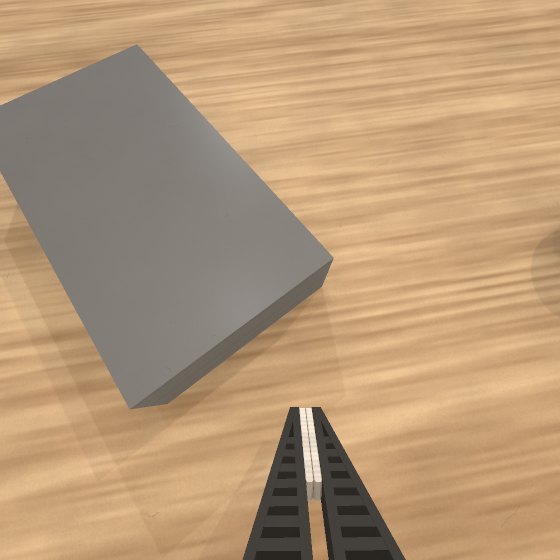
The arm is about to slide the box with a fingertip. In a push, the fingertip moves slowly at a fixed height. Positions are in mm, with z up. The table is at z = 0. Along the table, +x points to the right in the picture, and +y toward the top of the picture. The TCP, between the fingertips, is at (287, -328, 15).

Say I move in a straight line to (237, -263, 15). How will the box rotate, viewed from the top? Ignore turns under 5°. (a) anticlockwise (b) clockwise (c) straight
c
